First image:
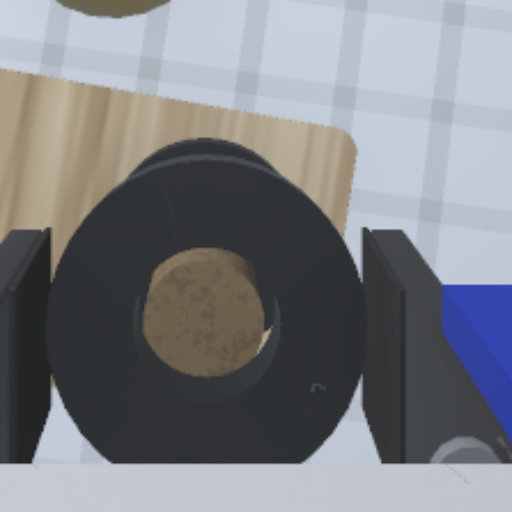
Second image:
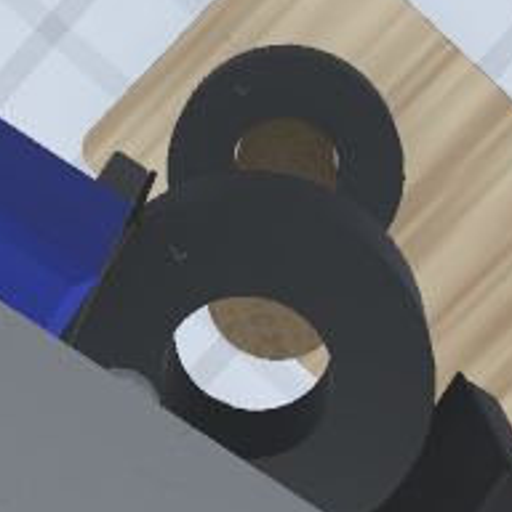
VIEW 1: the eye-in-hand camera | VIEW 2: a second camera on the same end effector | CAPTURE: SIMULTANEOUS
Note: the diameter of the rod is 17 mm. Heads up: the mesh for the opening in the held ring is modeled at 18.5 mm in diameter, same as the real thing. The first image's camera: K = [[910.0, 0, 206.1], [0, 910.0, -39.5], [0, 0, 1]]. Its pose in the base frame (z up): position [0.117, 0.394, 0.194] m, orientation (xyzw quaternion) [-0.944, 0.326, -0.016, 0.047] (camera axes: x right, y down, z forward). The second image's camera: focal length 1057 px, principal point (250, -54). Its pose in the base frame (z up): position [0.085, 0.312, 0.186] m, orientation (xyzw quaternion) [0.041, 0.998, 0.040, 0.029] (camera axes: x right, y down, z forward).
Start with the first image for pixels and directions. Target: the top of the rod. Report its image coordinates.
(203, 322)

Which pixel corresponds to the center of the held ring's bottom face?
(206, 305)

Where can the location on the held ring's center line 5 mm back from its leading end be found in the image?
(206, 314)

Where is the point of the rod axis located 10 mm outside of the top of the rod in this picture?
(203, 345)

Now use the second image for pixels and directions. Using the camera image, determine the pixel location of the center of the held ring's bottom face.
(253, 335)

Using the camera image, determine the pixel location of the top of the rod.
(275, 293)

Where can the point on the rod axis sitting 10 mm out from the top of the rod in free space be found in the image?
(272, 329)

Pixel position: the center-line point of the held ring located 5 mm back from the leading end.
(250, 356)

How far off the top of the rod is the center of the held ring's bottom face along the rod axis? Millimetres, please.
5.3 mm

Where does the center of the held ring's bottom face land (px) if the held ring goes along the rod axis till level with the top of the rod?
(255, 315)

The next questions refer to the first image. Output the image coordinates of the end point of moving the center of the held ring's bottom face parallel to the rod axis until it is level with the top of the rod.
(206, 294)

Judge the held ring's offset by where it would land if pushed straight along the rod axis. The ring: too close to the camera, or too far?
Too close

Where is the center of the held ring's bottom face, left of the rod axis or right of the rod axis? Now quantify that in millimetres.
right, 0.4 mm

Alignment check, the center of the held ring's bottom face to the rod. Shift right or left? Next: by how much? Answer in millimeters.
left, 0.4 mm

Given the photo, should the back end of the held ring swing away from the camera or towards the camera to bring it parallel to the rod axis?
away

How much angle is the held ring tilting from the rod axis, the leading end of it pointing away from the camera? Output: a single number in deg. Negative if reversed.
2

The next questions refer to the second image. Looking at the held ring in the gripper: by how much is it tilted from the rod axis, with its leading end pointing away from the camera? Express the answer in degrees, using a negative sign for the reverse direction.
-2
